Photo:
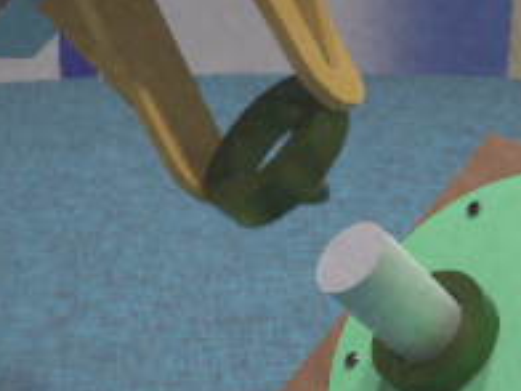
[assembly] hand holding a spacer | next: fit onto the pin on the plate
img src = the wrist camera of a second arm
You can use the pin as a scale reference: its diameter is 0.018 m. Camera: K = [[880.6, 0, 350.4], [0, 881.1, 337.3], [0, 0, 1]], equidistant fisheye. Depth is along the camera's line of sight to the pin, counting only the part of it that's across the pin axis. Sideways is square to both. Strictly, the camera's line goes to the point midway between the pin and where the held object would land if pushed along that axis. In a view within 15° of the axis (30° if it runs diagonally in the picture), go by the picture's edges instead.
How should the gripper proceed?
Tilt the spacer's tail end 3.1° up in the image, pivoting on its leading end. Shift the spacer 0.6 cm down in the image and 0.3 cm farther from the camera. Then slide it straight on.
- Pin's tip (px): [349, 256]
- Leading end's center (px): [289, 161]
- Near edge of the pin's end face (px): [367, 274]
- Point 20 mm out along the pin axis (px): [287, 200]
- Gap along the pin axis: 2.7 cm
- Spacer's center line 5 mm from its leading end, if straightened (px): [272, 145]
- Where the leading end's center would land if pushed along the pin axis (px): [375, 242]
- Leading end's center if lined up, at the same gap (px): [262, 177]
